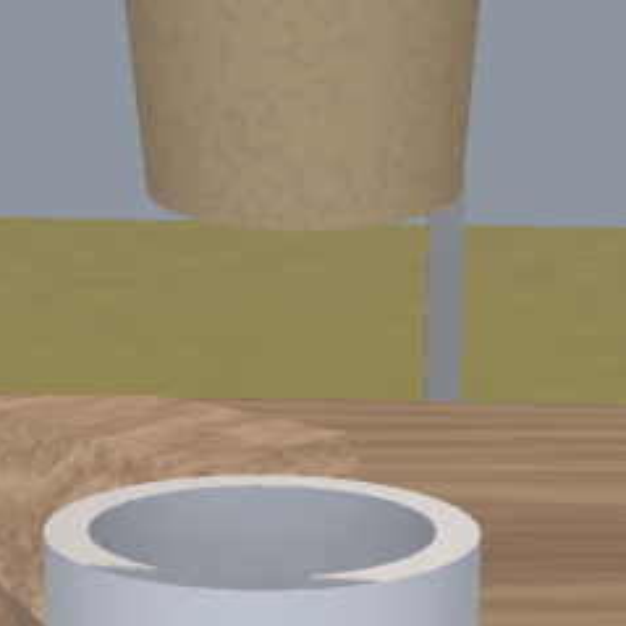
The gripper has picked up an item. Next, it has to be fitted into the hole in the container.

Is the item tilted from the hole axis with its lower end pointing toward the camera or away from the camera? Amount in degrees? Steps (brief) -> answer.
Lower end at x=304, y=187
10 mm back along its center line: x=303, y=52
If it were straight, that would be at x=305, y=50
The difference has a component of 1.6 px toward the camera
At about 1.4 px/mm, that's 1.6 / 1.4 = 1.1 mm
Its upper end leans asin(1.1 / 10) = 6° that way, so its lower end points away from the camera
Final answer: 6 degrees away
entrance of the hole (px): x=262, y=528
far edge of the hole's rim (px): x=264, y=485
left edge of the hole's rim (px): x=88, y=527
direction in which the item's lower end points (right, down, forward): [-0.01, 0.89, 0.45]
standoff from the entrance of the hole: 26.7 mm
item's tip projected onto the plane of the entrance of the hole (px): x=302, y=531
